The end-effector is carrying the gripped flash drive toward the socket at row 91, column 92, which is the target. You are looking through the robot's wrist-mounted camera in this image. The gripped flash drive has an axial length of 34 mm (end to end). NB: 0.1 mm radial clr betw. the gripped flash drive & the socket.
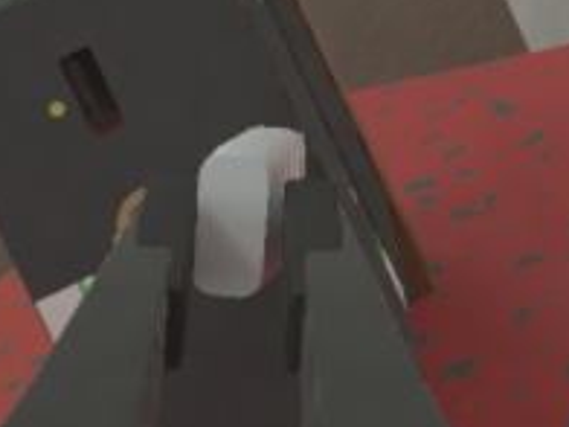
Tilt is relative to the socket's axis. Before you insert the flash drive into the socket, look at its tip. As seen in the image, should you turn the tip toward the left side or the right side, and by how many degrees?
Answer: The left side, 13 degrees
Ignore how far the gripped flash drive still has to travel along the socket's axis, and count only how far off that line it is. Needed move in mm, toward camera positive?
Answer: 5.9 mm
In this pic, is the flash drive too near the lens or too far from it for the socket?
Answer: Too far
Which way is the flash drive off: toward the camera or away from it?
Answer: Away from the camera, 5.9 mm.
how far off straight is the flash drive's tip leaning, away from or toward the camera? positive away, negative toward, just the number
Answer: +9°
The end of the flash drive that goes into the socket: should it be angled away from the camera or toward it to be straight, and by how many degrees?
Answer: Toward the camera, 9°
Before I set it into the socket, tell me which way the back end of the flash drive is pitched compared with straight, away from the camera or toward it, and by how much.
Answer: Toward the camera by 9°
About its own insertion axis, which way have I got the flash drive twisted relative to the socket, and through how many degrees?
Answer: Clockwise, through 29 degrees.
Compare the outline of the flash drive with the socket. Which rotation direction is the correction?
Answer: Counterclockwise
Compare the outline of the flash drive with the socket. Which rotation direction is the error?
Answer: Clockwise
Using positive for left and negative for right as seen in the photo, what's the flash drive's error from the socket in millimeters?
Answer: -28.5 mm
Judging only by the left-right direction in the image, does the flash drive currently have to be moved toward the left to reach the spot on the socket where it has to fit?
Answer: Yes
